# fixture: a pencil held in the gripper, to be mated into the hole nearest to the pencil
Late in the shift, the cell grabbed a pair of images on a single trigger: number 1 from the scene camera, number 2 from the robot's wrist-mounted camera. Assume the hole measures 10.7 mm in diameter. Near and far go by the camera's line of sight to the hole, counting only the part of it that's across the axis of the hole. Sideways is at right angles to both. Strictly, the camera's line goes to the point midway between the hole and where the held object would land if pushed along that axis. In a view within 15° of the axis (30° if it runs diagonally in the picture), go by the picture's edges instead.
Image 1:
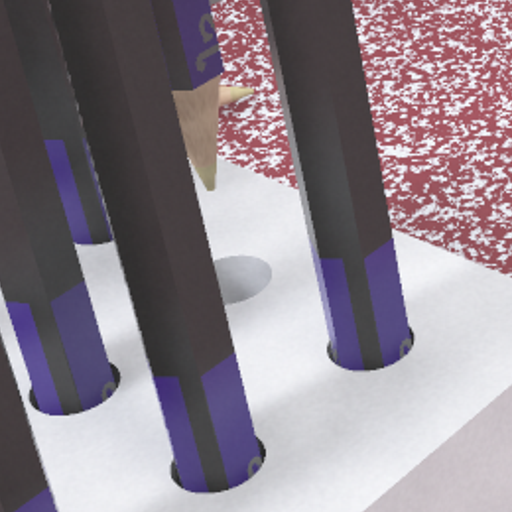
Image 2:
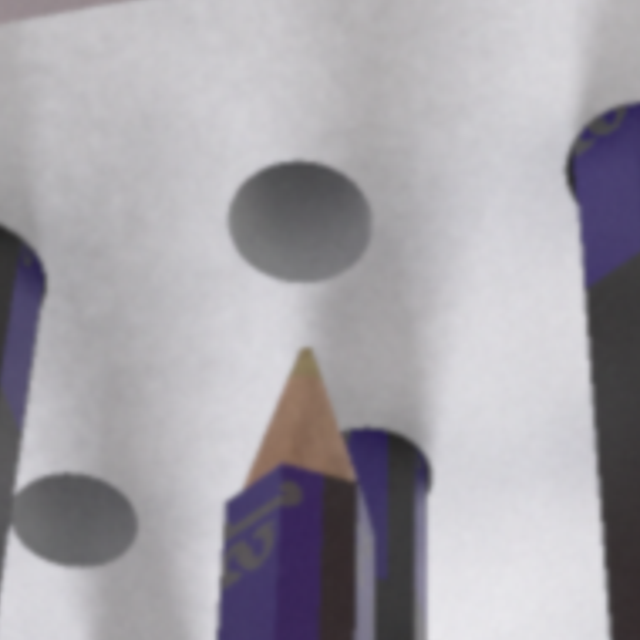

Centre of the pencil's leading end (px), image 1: [211, 189]
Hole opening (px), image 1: [230, 279]
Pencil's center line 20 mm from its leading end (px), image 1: [178, 50]
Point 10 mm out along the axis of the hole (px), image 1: [215, 216]
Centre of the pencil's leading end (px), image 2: [306, 352]
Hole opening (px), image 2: [300, 223]
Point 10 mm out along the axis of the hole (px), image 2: [296, 310]
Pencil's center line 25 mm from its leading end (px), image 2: [296, 606]
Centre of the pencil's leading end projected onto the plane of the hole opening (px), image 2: [310, 224]
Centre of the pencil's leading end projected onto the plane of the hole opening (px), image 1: [233, 282]

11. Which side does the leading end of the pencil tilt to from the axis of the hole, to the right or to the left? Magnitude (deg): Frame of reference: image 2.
0 deg

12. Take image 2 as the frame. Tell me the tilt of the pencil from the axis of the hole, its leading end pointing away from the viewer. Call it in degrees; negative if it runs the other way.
0

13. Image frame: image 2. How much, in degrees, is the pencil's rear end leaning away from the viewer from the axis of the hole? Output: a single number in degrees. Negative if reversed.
0

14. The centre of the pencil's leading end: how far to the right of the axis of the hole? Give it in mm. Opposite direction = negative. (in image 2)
0.8

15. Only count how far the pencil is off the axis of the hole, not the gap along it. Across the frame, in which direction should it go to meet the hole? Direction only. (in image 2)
left
